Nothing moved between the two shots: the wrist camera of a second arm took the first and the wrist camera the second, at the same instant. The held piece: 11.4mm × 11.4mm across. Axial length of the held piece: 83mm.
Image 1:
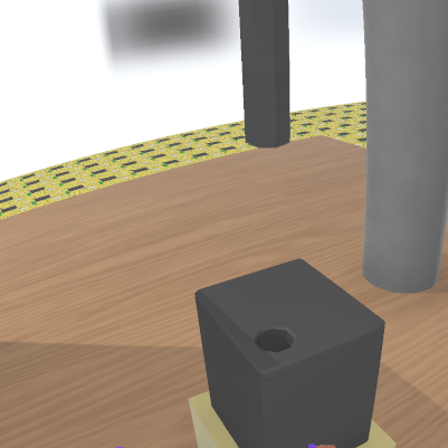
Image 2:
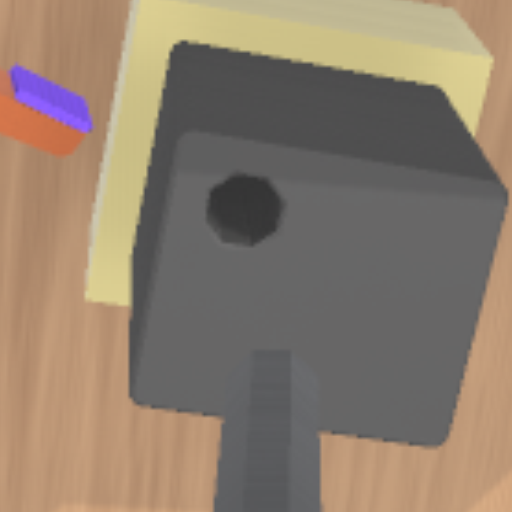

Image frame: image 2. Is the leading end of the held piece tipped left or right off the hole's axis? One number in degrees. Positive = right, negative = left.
+5
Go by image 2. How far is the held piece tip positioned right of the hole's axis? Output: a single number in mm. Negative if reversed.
-0.4
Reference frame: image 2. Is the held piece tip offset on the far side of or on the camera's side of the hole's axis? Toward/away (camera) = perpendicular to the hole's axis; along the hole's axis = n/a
Far side
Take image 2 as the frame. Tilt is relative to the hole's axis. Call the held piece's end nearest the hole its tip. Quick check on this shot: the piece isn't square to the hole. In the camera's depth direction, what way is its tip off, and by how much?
Away from the camera, 3°
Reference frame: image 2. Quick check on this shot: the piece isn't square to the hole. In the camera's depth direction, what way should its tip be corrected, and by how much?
Toward the camera, 3°
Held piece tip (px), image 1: [268, 141]
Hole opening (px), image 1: [274, 338]
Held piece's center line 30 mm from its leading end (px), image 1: [264, 28]
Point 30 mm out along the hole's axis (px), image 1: [271, 256]
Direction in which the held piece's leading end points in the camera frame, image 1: [0.05, 0.79, 0.62]
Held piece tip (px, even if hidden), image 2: [272, 390]
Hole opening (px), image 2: [244, 212]
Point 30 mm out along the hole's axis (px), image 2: [256, 282]
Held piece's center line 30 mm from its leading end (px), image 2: [268, 505]
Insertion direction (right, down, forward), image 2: [-0.10, -0.29, 0.95]
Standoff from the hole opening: 63.7 mm
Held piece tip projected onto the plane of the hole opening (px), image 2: [242, 217]
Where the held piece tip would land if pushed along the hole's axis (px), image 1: [277, 337]
